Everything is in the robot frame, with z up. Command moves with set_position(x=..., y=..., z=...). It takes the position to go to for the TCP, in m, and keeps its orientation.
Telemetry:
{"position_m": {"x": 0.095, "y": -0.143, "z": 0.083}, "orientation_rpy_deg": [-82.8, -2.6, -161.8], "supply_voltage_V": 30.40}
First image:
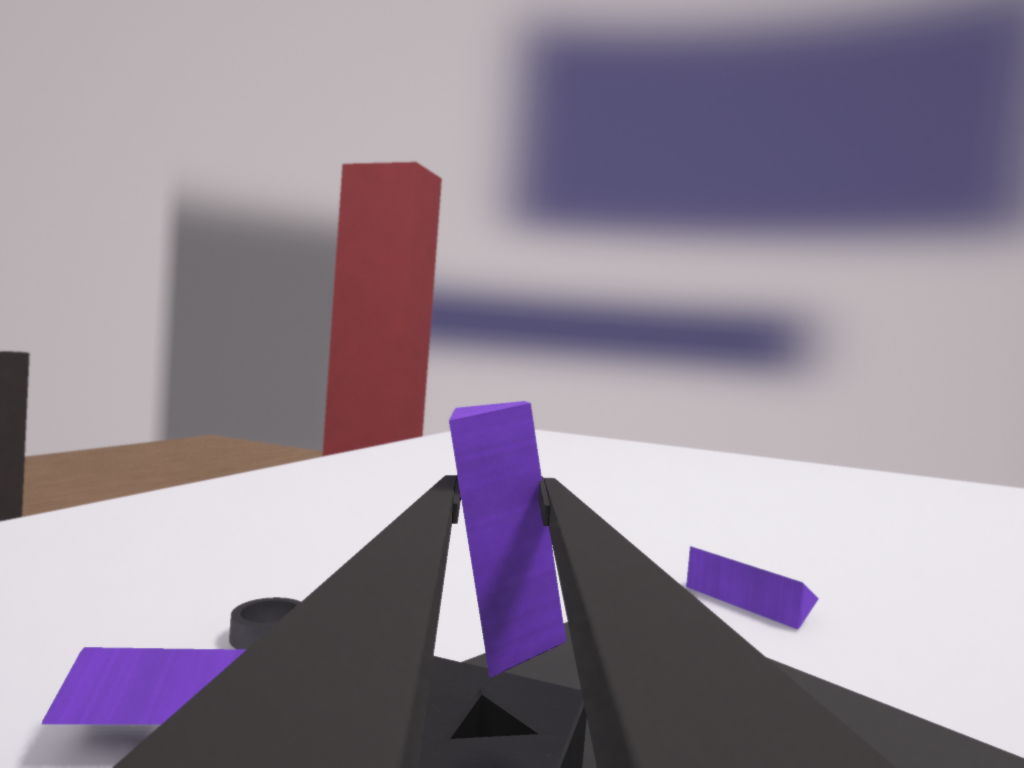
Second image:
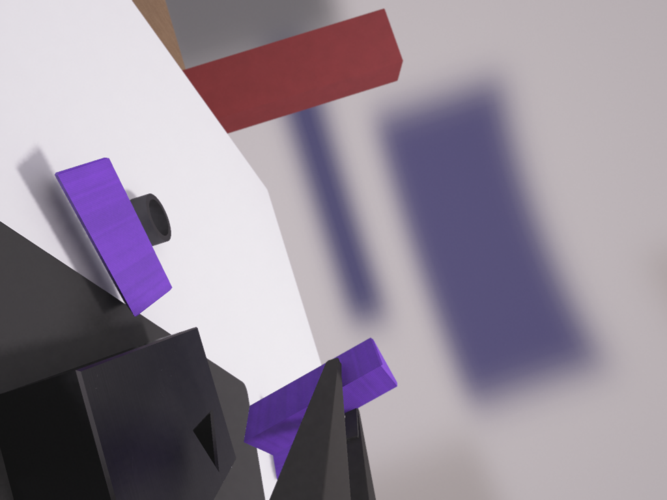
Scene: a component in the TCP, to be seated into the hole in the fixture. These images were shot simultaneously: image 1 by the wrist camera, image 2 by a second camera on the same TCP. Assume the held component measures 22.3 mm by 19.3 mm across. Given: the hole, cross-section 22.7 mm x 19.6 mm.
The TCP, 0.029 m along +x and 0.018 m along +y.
set_position(x=0.124, y=-0.125, z=0.083)
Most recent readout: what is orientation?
[-82.8, -2.6, -161.8]
